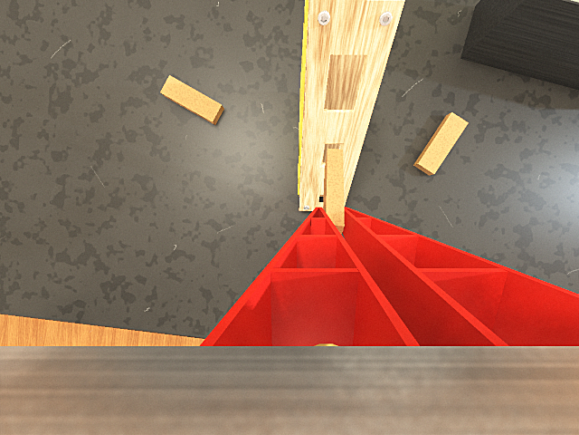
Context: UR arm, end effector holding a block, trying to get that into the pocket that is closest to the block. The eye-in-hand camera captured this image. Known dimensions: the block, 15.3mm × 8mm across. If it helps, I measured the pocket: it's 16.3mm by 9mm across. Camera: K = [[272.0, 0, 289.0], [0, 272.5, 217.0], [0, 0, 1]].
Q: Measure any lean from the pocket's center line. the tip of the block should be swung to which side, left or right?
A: left

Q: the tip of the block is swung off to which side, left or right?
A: right

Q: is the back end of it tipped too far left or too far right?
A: left

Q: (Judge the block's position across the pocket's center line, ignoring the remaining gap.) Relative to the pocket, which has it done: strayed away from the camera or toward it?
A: toward

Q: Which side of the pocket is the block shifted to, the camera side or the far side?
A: The camera side, 9.4 mm.

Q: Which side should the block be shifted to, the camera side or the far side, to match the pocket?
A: The far side, 9.4 mm.

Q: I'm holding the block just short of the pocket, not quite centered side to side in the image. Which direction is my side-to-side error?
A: Rightward.

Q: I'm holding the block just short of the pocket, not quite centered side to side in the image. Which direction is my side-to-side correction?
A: Leftward.
